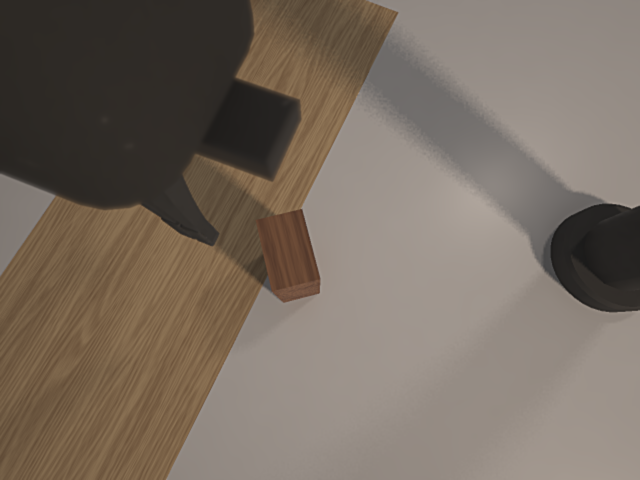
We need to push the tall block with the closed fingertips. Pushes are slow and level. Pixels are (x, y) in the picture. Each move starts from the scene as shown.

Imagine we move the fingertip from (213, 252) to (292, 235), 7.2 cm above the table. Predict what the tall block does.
It starts to tip over.

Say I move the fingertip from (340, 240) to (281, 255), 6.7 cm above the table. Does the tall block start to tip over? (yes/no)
yes
